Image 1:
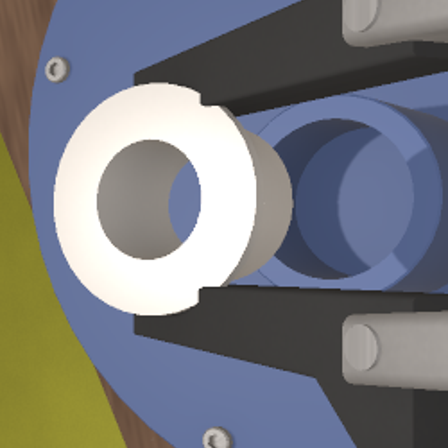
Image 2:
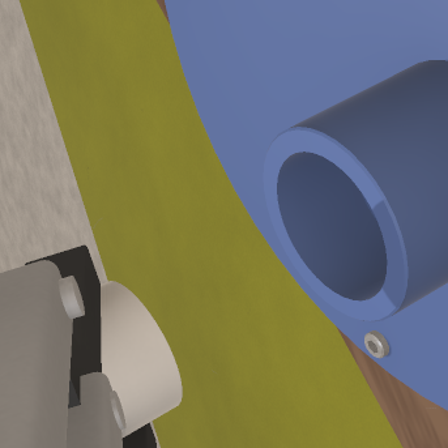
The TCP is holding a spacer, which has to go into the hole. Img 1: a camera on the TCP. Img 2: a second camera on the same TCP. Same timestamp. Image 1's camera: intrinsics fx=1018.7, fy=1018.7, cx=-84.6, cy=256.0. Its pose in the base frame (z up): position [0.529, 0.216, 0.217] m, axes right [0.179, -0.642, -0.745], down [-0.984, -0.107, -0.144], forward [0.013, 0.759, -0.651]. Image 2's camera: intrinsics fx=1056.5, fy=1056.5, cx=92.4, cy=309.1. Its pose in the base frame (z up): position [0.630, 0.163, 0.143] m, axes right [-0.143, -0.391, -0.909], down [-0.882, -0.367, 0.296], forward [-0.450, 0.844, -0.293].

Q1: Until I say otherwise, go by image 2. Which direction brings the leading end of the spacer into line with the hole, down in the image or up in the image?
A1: up

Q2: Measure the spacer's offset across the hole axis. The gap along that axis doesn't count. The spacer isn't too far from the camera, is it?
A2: Yes, it is.

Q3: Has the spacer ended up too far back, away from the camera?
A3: Yes
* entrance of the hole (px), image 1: (328, 199)
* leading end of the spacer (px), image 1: (216, 204)
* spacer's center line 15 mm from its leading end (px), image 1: (163, 200)
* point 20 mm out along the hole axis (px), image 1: (277, 194)
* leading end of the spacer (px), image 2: (140, 344)
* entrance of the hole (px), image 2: (329, 227)
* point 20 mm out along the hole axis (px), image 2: (236, 278)
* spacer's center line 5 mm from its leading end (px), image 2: (115, 359)
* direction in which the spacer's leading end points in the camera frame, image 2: [0.84, -0.45, 0.30]
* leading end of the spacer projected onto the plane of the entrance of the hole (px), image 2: (332, 238)
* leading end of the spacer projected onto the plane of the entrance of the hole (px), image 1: (329, 211)

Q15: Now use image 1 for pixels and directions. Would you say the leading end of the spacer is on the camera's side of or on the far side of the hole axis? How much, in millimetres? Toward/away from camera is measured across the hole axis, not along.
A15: 0 mm
